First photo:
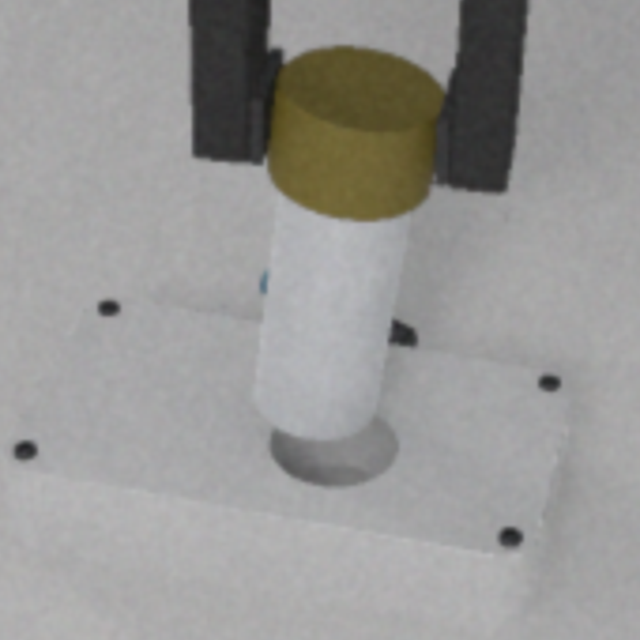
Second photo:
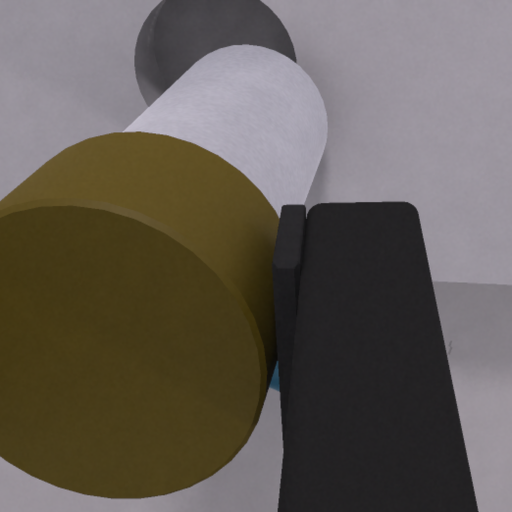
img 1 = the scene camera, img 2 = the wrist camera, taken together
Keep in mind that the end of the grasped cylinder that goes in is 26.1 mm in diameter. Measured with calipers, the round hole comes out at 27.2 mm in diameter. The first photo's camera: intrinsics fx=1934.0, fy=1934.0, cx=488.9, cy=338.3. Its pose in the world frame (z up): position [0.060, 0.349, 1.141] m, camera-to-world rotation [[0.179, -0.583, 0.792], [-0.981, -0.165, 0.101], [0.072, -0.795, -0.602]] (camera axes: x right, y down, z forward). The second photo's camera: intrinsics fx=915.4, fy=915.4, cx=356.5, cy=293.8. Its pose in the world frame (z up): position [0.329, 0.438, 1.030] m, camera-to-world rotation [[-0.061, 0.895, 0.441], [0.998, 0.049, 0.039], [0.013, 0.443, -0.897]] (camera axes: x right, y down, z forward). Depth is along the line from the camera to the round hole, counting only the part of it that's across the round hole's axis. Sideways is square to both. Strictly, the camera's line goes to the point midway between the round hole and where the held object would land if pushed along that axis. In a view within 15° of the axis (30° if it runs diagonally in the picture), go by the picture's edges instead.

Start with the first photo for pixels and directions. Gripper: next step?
Tilt the grasped cylinder's rear end 6° left, pivoting on its leading end. Move the grasped cylinder 4.2 mm right and 9.0 mm toward the camera. Then push it straight in.
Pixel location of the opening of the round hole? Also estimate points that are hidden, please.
[334, 444]
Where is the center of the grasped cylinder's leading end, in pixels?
[315, 399]
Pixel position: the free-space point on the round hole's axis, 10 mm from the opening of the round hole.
[335, 407]
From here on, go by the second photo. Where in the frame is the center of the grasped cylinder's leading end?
[249, 124]
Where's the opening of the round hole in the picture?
[216, 68]
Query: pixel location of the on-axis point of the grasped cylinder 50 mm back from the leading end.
[170, 246]
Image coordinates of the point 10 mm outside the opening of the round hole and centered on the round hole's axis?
[208, 82]
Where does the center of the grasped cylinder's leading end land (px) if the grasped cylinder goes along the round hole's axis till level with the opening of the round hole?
[252, 116]
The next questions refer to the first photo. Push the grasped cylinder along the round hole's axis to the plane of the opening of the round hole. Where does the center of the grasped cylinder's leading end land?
[314, 416]
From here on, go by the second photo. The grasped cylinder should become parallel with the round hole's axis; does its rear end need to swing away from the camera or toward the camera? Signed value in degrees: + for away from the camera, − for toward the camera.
-3
